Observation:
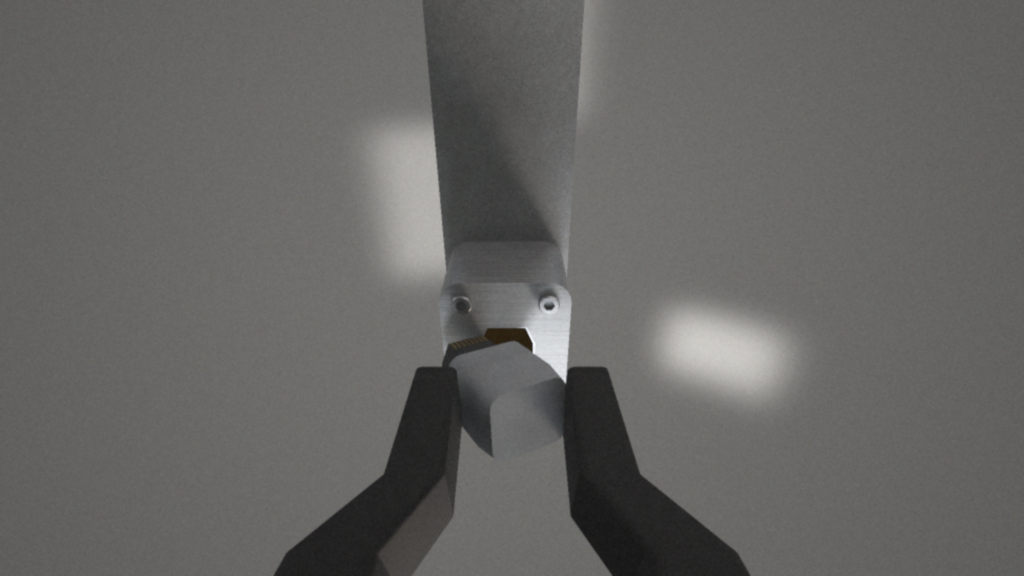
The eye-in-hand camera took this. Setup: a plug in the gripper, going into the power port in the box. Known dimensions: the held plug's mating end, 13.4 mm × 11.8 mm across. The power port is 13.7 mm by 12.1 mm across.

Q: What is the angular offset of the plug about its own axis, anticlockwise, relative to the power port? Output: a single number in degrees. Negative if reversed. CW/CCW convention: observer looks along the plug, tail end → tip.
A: -1.3
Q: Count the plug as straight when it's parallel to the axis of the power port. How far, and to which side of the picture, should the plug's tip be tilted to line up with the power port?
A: 27.8° to the right
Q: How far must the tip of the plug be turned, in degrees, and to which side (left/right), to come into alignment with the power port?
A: 27.8 degrees, right
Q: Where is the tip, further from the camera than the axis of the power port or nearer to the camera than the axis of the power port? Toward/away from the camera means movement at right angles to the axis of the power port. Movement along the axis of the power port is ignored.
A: Further
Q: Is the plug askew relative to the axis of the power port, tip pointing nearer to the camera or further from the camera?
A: Further
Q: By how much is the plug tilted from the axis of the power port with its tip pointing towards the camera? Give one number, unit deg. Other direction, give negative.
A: -17.2
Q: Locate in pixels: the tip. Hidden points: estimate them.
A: [467, 360]
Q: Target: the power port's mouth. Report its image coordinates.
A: [506, 347]
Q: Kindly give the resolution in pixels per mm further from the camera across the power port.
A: 3.1
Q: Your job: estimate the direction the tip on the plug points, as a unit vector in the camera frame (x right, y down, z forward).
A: [-0.49, -0.24, 0.84]
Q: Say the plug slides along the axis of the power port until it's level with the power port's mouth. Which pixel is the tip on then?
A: [468, 351]
